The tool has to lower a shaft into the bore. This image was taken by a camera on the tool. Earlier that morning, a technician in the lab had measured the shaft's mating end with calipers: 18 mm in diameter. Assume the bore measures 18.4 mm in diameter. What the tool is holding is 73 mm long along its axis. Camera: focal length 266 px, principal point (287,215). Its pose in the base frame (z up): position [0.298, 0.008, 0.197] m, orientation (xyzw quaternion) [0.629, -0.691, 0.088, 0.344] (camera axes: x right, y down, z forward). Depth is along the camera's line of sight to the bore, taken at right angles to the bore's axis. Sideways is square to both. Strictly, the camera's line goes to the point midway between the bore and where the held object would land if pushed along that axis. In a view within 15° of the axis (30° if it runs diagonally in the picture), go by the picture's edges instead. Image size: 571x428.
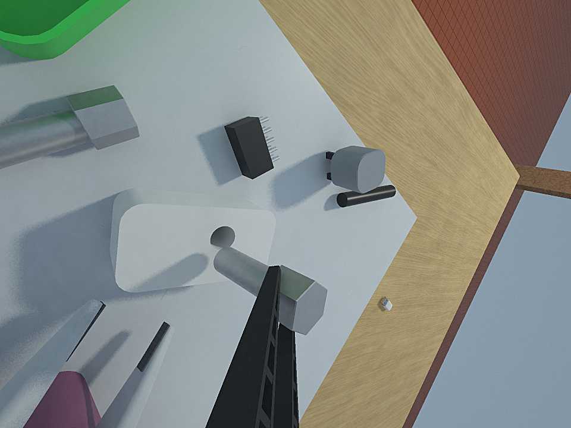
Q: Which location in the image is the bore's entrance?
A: (223,238)

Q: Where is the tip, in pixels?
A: (225,259)

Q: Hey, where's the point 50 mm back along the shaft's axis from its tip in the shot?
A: (277,289)

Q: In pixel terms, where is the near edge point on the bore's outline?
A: (215,230)

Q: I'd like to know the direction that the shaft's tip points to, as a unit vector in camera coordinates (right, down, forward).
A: [-0.72, -0.21, 0.67]

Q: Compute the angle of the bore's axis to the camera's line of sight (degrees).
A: 33.3°

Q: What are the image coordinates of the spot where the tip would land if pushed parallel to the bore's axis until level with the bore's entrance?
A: (217,251)

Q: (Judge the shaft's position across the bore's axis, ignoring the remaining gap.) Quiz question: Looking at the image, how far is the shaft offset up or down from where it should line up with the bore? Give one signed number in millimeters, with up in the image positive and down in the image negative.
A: -8.8 mm

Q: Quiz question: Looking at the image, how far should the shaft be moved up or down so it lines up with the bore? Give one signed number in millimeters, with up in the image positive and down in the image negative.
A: +8.8 mm

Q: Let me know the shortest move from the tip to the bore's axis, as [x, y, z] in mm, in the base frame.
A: [8.8, -4.5, 0.0]

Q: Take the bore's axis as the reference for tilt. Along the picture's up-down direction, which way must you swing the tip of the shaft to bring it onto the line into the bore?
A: Upward

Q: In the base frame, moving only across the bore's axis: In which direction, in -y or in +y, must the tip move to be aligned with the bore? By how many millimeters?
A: -y, 4.5 mm

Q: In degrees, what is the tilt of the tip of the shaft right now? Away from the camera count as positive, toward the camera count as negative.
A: -2.3°

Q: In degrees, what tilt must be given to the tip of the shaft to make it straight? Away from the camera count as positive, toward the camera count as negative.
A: +2.3°

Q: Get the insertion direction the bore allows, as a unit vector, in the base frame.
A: [0.00, 0.00, -1.00]

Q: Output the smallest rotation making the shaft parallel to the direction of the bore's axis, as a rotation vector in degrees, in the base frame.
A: [-10, -4, 0]
